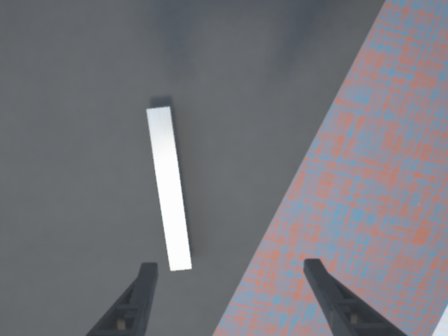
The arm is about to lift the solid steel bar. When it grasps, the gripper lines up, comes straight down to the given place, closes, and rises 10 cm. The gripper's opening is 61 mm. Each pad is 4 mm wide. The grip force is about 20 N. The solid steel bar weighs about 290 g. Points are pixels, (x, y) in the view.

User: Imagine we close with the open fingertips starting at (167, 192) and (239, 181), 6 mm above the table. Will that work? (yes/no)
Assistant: no
